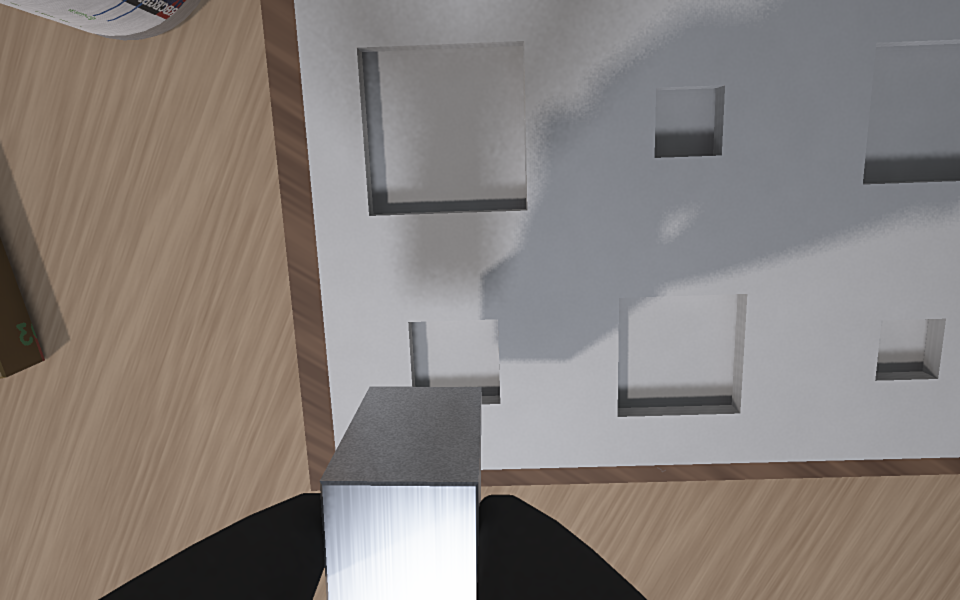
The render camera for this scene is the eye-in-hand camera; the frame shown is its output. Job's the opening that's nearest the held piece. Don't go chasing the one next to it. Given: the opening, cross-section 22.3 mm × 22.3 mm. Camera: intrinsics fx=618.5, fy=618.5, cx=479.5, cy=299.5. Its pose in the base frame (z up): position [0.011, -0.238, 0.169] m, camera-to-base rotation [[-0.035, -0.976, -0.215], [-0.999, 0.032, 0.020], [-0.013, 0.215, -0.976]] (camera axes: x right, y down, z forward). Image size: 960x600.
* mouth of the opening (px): (454, 363)
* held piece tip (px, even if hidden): (426, 437)
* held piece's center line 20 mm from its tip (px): (414, 490)
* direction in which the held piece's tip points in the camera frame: [0.01, -0.22, 0.98]
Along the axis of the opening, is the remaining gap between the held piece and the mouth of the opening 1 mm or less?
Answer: no
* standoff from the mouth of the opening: 36.0 mm
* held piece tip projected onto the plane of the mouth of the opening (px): (440, 376)
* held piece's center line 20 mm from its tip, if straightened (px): (414, 490)
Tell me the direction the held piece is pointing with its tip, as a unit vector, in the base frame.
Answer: [0.00, 0.00, -1.00]
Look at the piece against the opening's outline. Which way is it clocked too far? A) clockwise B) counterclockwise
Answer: A
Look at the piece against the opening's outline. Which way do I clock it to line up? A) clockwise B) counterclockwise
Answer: B
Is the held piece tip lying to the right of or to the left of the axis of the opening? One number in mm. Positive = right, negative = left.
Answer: -3.0
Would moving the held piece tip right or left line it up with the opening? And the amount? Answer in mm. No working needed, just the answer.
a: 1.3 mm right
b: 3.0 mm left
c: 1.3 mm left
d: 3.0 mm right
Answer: d
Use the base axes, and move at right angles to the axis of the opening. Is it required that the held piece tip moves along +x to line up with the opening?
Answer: yes
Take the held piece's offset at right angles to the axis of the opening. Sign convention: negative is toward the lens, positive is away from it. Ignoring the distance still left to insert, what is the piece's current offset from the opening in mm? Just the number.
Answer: 4.0
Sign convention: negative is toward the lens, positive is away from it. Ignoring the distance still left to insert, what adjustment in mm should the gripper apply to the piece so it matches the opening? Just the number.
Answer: -4.0
